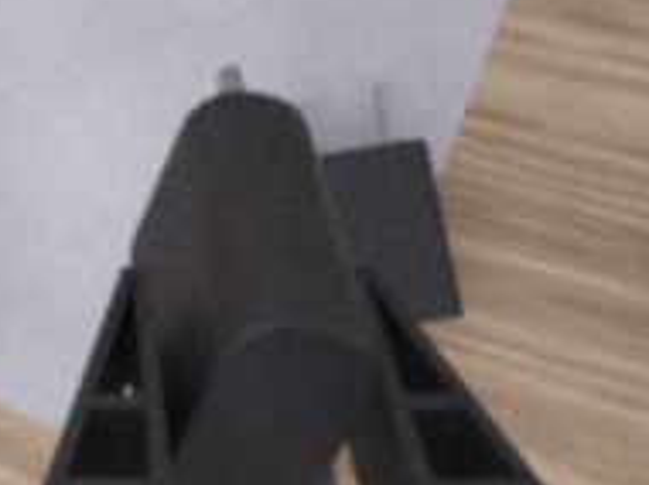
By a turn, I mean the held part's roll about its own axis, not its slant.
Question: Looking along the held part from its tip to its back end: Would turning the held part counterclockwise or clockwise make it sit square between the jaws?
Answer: Clockwise
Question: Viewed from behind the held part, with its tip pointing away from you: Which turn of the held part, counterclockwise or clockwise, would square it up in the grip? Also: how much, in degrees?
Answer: 17.1° counterclockwise
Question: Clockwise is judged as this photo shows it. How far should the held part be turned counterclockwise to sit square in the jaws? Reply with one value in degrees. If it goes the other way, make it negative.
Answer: +17.1
